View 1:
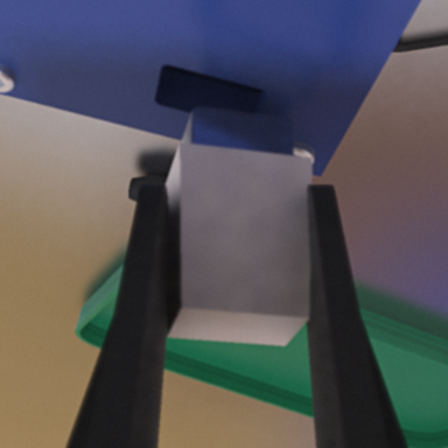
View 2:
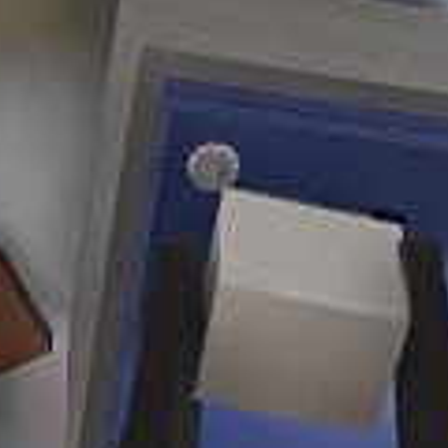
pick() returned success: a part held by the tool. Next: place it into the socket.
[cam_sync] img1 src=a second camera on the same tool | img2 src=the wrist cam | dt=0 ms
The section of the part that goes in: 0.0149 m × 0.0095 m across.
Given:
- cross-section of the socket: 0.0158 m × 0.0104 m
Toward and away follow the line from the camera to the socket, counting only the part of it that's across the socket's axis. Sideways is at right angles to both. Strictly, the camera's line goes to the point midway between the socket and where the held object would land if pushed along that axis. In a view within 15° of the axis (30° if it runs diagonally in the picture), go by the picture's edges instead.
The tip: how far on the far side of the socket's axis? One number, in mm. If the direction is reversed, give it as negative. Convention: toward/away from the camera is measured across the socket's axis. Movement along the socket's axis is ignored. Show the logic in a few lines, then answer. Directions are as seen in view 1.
View 1: tip at (236, 127), socket at (209, 97)
View 2: tip at (299, 238), socket at (333, 247)
Let g be the gap along the axis, d the offset away from view 1's camera, and s the offset to the right in view 1
s ≈ 4.8 mm
In view 1 it looks 3.4 mm out along the axis: 0.81 g + 0.59 d - 0.01 s = 3.4
In view 2 it looks -2.6 mm out along the axis: 0.44 g - 0.75 d - 0.5 s = -2.6
Solving: g = 2.8 mm, d = 1.9 mm
So: 1.9
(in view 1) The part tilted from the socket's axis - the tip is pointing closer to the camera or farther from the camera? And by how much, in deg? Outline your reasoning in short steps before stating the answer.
If it were straight, the part would be seen about 56° from end-on
It's seen about 58° from end-on
Its rear end leans 58 - 56 = 2° farther from the camera, so its tip points closer to the camera
So: 2 deg closer
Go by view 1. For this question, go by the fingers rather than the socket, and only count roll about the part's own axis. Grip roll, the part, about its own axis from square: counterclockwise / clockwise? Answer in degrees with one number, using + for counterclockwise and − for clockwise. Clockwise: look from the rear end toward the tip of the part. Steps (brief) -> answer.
Across its tip, its midline runs from (189, 121) to (282, 133)
Square in the fingers, that would run from (188, 127) to (284, 127)
So it's rolled about 13° clockwise
So: -13
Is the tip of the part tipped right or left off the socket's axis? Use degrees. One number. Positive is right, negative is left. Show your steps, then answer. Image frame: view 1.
Tip at (236, 127)
30 mm back along its center line: (236, 321)
If it were straight, that would be at (196, 314)
The difference has a component of 40.4 px right
At about 7.67 px/mm, that's 40.4 / 7.67 = 5.3 mm
Its rear end leans asin(5.3 / 30) = 10° that way, so its tip points left
So: -10
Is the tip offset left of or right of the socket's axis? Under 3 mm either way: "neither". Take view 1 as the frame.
right
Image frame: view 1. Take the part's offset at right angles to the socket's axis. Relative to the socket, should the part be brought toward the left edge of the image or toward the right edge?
It should be brought toward the left edge.
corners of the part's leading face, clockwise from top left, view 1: (195, 105), (290, 117), (274, 148), (184, 137)
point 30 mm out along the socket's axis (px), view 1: (166, 280)
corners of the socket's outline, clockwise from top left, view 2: (275, 196), (409, 213), (389, 295), (258, 281)
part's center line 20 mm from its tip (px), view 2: (299, 311)
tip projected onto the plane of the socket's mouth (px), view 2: (294, 228)
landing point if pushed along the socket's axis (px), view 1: (239, 112)
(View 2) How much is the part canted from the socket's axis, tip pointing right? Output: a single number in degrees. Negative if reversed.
8
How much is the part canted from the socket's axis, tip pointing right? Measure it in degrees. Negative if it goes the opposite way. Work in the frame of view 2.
8
